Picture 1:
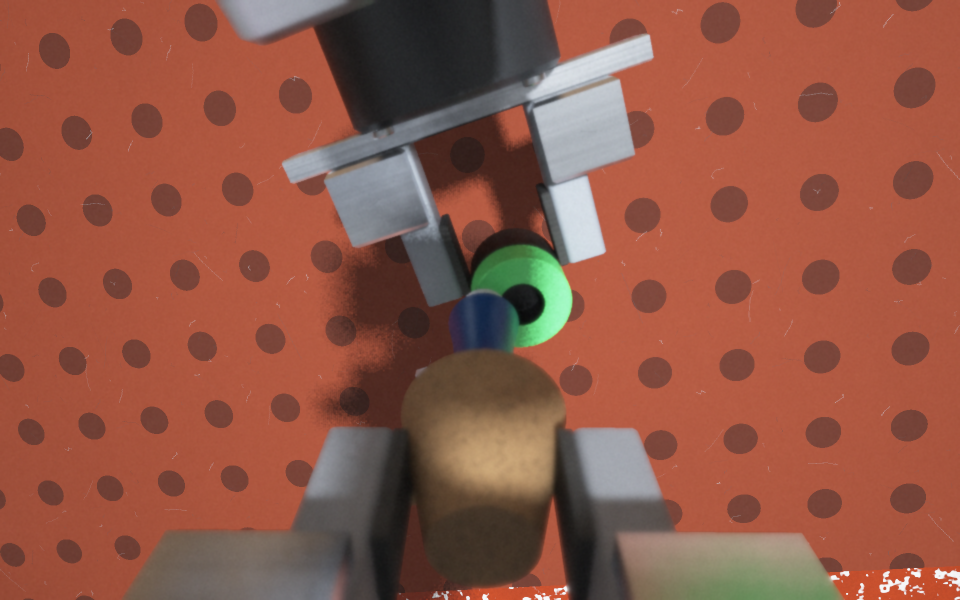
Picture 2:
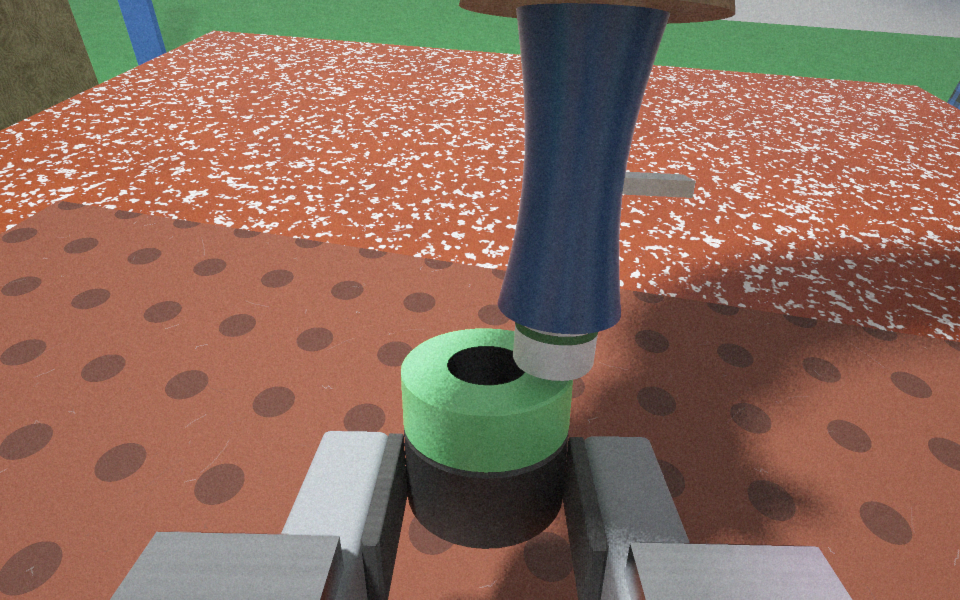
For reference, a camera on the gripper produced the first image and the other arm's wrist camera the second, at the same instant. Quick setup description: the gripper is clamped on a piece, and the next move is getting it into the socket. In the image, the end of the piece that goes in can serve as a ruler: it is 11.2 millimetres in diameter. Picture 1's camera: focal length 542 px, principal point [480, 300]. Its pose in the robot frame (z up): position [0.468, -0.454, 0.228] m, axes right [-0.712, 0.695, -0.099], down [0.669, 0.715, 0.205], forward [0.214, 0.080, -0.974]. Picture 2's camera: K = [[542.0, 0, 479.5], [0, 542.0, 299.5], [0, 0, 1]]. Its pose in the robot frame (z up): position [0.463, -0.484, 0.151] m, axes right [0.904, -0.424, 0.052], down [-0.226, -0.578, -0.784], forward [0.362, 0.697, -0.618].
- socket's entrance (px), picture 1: [522, 305]
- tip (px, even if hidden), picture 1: [483, 308]
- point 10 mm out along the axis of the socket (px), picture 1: [526, 323]
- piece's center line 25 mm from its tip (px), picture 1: [483, 363]
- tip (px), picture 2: [552, 360]
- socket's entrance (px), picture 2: [487, 364]
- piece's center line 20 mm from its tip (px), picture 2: [568, 221]
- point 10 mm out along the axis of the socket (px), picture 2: [488, 302]
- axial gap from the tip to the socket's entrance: 0.3 cm
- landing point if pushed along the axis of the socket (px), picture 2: [551, 377]
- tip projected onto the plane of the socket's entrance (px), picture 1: [483, 303]
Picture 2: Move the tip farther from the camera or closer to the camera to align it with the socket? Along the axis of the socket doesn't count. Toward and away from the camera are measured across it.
farther
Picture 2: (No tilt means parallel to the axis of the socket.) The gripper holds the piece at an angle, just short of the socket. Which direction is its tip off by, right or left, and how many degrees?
Left, 2.1 degrees
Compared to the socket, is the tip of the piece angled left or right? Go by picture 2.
Left.
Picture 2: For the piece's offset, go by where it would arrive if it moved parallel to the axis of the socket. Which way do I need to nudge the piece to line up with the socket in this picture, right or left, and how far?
Left, 9 mm
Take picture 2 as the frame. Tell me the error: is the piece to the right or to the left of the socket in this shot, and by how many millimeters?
To the right, 9 millimeters
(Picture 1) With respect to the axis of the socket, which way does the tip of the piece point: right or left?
right
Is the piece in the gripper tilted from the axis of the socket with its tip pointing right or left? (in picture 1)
right
